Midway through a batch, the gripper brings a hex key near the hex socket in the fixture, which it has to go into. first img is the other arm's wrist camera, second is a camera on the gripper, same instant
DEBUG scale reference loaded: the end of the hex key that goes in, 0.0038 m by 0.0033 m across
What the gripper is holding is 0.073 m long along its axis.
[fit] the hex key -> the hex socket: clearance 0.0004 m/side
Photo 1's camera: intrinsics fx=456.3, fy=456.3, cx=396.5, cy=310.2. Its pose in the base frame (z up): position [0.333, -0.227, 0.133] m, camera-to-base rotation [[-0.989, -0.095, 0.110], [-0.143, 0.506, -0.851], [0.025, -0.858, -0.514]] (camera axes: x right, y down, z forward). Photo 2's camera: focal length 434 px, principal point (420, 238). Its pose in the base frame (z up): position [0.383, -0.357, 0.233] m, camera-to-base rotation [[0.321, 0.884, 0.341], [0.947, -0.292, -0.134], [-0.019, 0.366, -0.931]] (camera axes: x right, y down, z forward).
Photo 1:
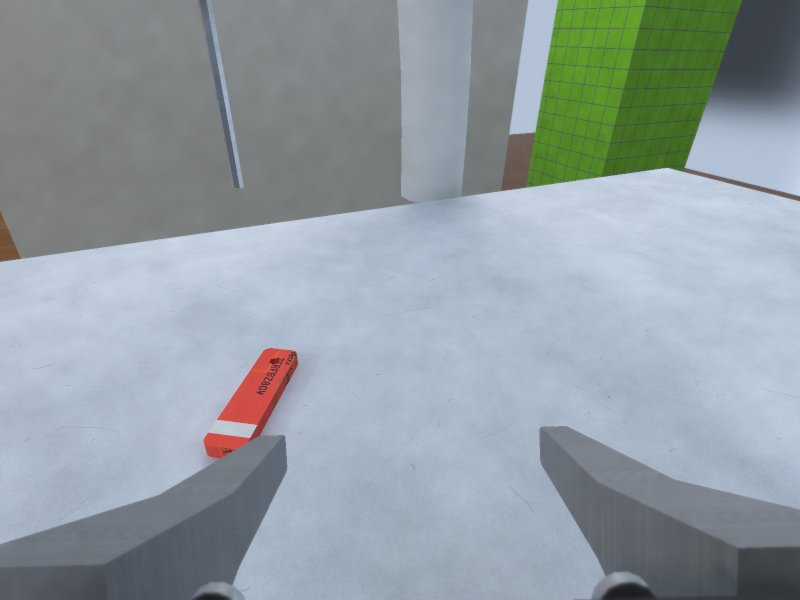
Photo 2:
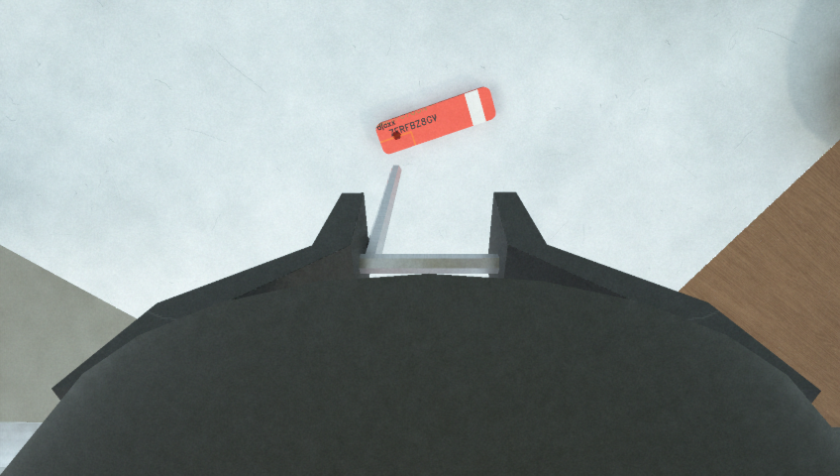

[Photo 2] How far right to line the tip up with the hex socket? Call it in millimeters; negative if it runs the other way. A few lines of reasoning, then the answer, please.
Tip at (396, 169), hex socket at (396, 135)
Gap along the axis ≈ 79.9 mm
Pushed straight in, it lands at (407, 135)
Its miss has a component of 10.5 px right
Scale that way ≈ 1.94 px/mm
Offset = 10.5 / 1.94 = 5.4 mm
=> -5.4
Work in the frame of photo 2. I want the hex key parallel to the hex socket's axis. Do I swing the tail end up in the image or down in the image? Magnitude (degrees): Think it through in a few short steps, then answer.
Tip at (396, 169)
50 mm back along its center line: (381, 224)
If it were straight, that would be at (381, 216)
The difference has a component of 7.8 px down in the image
At about 4.0 px/mm, that's 7.8 / 4.0 = 2.0 mm
Its tail end leans asin(2.0 / 50) = 2° that way, so its tip points up in the image
=> up, 2°
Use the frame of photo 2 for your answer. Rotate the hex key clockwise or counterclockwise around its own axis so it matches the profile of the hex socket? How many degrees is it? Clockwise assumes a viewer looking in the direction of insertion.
Can't tell exactly from this view: somewhere between 6° counterclockwise and 38° counterclockwise. I'd look again from closer, or from another side.
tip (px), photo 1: (238, 187)
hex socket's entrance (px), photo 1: (274, 361)
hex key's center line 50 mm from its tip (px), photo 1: (208, 20)
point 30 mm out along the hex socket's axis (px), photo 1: (266, 303)
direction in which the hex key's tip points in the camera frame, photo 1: [0.01, 0.87, 0.50]
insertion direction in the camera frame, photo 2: [0.02, -0.37, 0.93]
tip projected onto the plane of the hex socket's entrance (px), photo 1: (266, 367)
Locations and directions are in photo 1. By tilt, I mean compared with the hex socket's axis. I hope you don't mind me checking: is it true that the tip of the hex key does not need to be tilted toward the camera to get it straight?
Yes
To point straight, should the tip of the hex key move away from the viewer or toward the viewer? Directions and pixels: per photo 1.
away
